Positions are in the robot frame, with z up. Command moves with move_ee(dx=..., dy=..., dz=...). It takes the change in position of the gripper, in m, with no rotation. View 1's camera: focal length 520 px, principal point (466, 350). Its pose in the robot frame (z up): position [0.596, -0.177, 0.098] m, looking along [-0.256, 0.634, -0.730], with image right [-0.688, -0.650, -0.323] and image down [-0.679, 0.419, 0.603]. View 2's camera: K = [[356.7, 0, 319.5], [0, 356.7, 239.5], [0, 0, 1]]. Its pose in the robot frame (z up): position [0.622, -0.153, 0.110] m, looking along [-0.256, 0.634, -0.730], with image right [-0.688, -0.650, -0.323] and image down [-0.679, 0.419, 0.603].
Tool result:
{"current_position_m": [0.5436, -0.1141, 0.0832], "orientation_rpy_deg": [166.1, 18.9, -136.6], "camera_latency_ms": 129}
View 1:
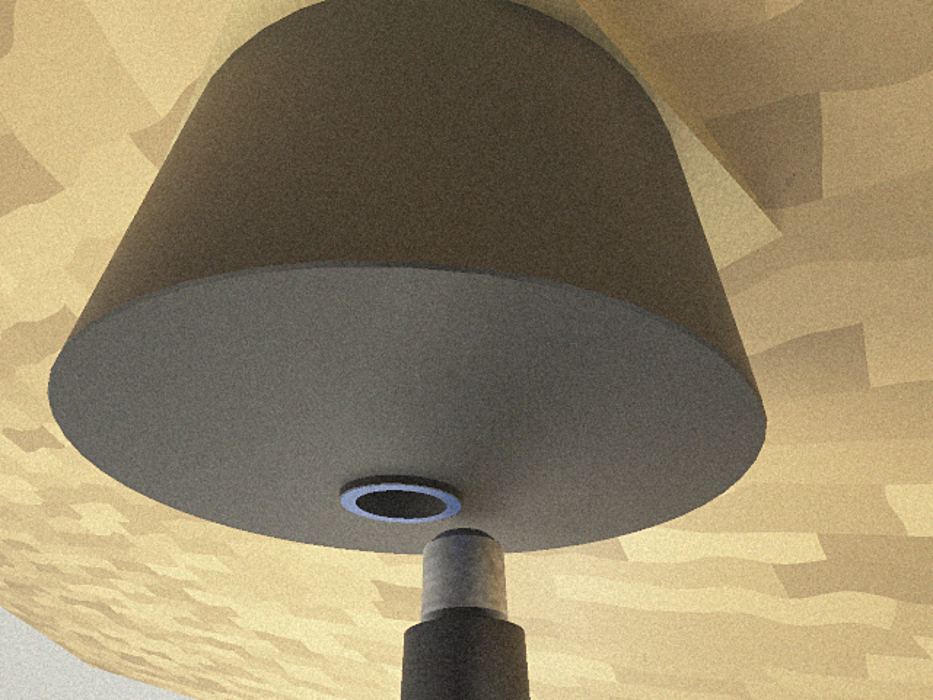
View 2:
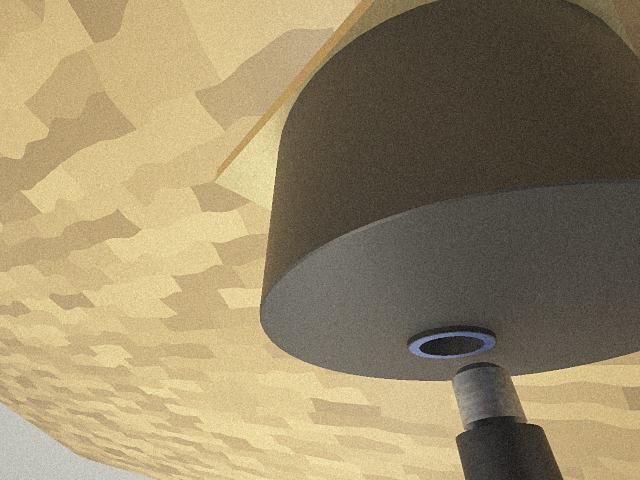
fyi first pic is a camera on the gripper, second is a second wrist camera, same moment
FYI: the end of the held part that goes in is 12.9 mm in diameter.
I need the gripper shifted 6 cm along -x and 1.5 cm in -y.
move_ee(dx=-0.0600, dy=-0.0150, dz=0.0000)

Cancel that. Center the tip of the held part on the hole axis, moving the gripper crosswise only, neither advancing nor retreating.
move_ee(dx=0.0129, dy=-0.0025, dz=0.0058)
